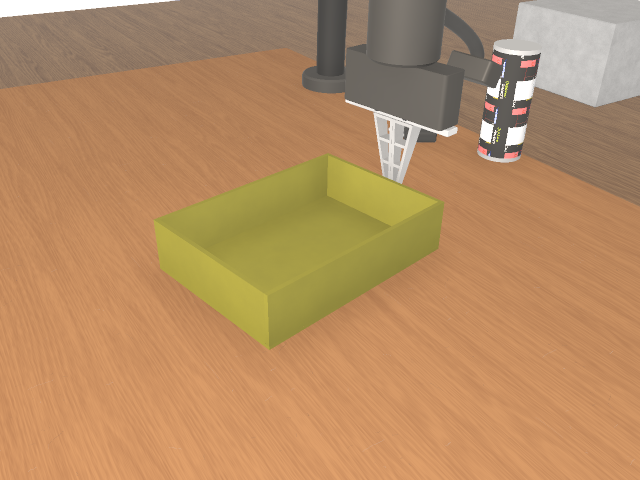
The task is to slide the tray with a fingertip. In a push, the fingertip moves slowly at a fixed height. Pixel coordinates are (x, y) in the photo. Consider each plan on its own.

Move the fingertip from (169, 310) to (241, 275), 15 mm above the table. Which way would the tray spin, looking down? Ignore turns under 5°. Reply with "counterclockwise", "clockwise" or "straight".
straight

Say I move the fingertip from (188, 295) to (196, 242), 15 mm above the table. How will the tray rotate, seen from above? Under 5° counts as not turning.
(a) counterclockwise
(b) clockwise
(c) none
b

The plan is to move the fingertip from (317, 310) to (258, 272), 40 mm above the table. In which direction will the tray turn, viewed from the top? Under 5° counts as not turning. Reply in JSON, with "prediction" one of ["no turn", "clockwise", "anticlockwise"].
{"prediction": "clockwise"}

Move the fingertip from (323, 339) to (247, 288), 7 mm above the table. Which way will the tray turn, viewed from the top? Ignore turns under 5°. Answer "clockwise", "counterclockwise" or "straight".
clockwise

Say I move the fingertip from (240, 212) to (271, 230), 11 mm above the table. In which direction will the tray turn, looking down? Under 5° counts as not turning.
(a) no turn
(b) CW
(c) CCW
a

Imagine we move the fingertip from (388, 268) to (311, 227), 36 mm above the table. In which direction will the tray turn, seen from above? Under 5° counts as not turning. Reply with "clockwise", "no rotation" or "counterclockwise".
no rotation

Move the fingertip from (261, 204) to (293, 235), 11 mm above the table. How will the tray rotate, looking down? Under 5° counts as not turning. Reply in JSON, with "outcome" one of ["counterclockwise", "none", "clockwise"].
{"outcome": "none"}

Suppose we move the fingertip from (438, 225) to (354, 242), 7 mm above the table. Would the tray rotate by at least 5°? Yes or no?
No

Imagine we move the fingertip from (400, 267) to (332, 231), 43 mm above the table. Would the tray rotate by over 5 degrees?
No.
